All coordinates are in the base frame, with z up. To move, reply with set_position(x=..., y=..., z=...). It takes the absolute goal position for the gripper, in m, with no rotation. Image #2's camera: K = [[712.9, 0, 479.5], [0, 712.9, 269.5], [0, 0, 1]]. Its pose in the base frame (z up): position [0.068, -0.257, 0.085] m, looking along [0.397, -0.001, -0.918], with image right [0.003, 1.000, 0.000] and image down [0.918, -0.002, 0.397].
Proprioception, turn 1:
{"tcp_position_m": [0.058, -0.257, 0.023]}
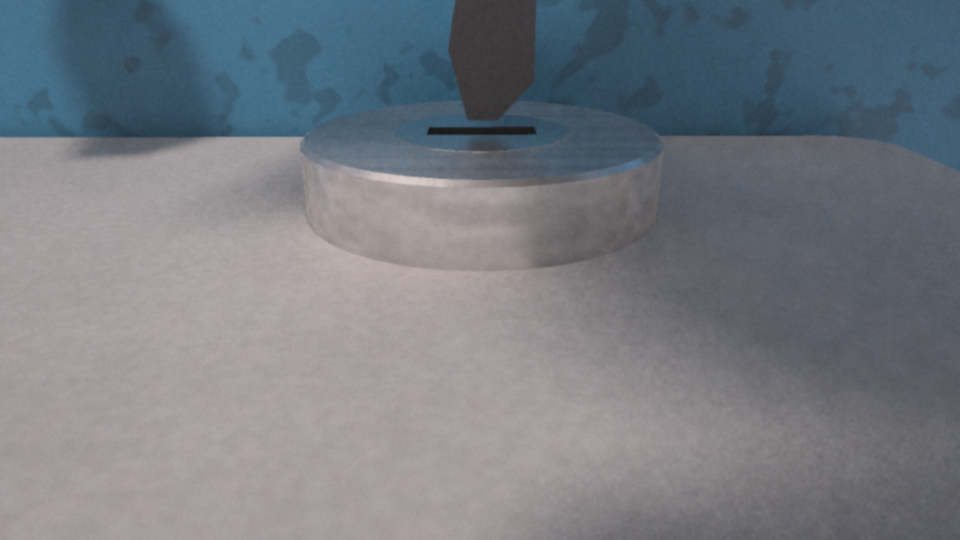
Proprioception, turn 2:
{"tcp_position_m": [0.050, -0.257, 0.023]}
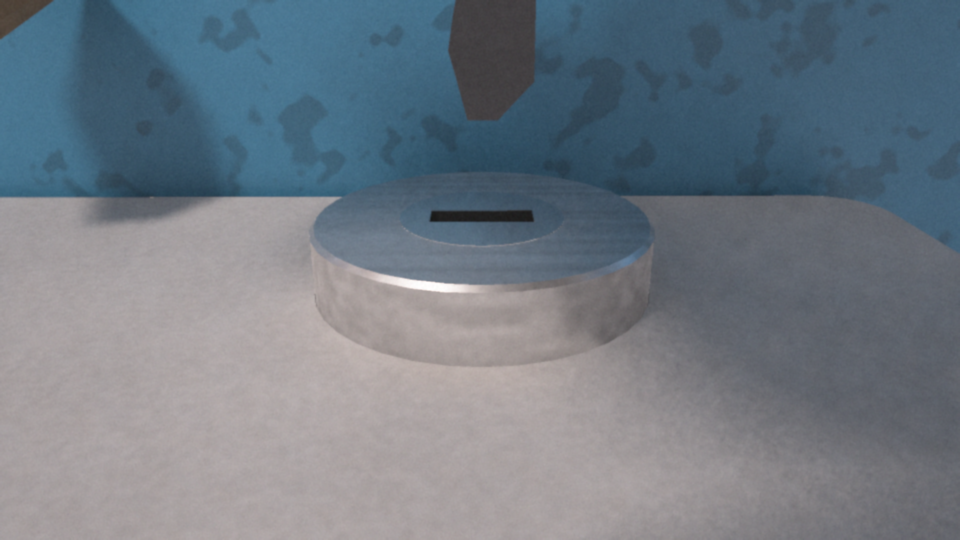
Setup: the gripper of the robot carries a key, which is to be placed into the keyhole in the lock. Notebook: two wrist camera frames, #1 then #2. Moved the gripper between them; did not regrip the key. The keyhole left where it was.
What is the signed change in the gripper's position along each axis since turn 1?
[-0.008, 0.000, 0.000]

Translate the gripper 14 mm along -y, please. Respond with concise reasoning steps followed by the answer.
Now at [0.050, -0.257, 0.023]
Move by [0.000, -0.014, 0.000]
x: 0.050 + 0.000 = 0.050
y: -0.257 - 0.014 = -0.271
z: 0.023 + 0.000 = 0.023
=> set_position(x=0.050, y=-0.271, z=0.023)
